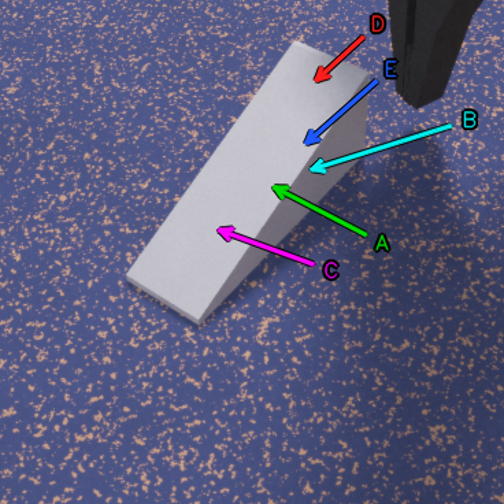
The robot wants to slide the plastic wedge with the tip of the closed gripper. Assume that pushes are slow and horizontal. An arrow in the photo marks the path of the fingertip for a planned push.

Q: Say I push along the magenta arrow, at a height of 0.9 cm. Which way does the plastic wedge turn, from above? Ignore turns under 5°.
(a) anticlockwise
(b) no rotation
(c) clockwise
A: c
